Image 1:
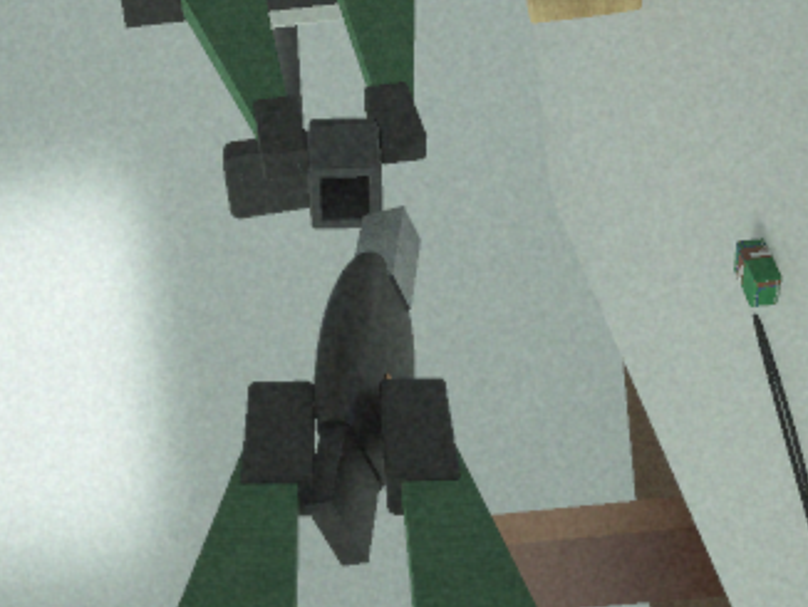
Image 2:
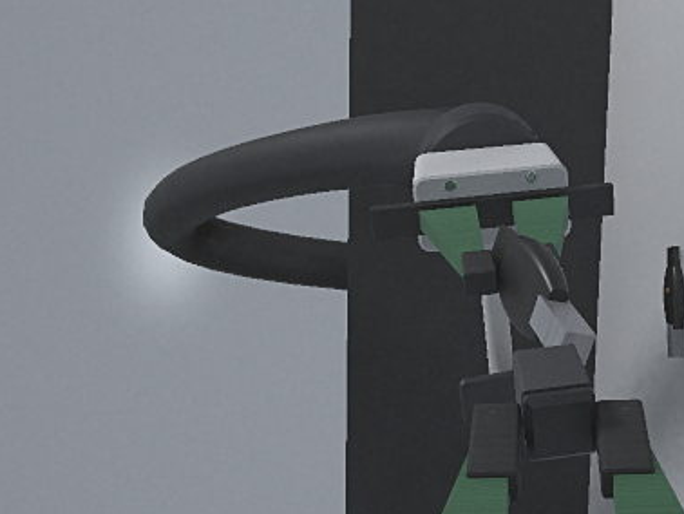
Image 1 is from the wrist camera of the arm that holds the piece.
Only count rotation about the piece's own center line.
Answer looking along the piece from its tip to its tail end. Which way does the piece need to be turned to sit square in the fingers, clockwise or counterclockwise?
Counterclockwise

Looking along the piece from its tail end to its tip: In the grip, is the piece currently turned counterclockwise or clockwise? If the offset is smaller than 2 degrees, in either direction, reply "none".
Counterclockwise
